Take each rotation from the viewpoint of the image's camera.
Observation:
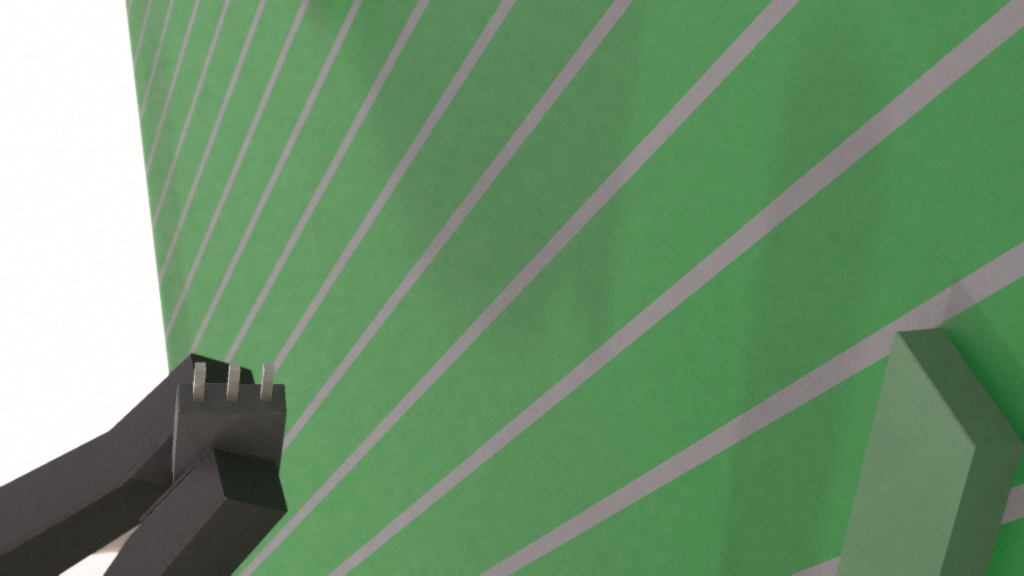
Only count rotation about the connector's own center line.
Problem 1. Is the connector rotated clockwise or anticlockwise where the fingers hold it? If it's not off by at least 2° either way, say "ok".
clockwise
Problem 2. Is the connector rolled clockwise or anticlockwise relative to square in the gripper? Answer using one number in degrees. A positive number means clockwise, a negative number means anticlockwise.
9.1
